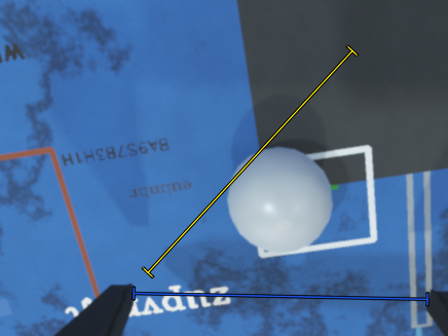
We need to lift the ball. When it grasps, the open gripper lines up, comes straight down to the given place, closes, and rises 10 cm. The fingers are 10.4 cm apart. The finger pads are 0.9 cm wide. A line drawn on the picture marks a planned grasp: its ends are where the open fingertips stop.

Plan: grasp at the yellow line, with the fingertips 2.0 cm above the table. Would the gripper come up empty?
Yes.
